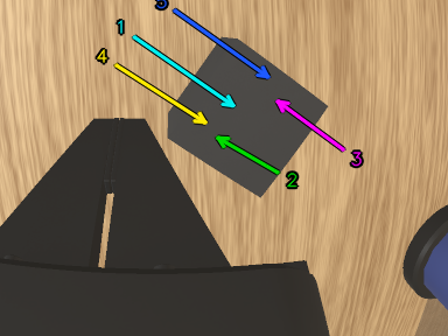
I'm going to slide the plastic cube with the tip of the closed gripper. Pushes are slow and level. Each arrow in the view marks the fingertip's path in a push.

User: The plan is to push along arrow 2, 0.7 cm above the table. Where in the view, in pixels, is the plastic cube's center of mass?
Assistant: [240, 110]

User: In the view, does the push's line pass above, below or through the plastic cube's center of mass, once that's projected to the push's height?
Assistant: Below it

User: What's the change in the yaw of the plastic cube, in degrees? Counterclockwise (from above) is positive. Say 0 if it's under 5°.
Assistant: -34
